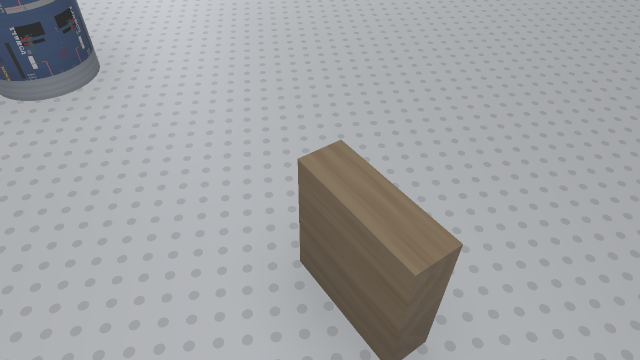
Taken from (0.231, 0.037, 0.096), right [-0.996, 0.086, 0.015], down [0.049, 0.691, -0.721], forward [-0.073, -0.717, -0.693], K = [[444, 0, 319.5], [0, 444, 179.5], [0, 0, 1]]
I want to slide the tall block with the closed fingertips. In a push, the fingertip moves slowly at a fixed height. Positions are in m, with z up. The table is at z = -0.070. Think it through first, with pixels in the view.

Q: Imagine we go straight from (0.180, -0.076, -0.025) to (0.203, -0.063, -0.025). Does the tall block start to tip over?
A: Center of mass: (364, 254)
Path: (422, 197) to (370, 227)
The push is 0.045 m up, and the edge of the base is 0.010 m past the center of mass.
Tipping takes table friction over about 0.2, and most tables have more.
Answer: Yes.
